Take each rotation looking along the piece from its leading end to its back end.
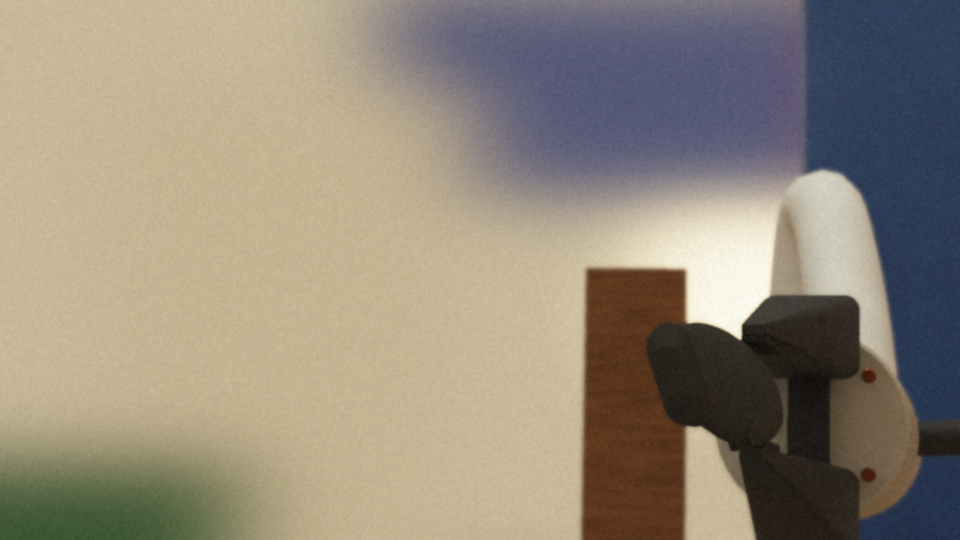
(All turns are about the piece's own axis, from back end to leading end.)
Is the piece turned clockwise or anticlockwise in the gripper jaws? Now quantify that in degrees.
Anticlockwise, 19.6°
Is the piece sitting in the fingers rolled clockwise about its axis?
No
